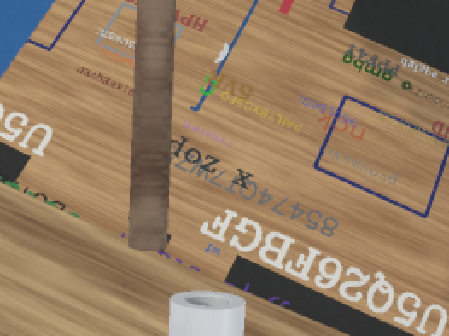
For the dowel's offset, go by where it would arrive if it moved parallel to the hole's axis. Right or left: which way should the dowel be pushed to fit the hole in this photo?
It should be pushed to the right.
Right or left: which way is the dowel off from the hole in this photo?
It's off to the left.
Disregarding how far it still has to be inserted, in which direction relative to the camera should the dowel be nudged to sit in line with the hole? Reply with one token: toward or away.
toward
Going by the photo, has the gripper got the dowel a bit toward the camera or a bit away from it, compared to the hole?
A bit away from the camera, 13 mm.
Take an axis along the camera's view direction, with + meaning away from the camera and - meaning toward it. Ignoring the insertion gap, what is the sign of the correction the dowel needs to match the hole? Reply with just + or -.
-
